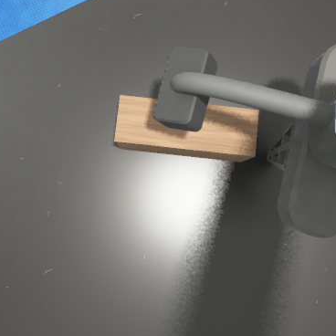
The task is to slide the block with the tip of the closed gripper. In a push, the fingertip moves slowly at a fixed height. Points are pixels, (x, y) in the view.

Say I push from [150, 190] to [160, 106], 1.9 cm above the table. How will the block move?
It slides, and turns clockwise by about 45° (seen from above).
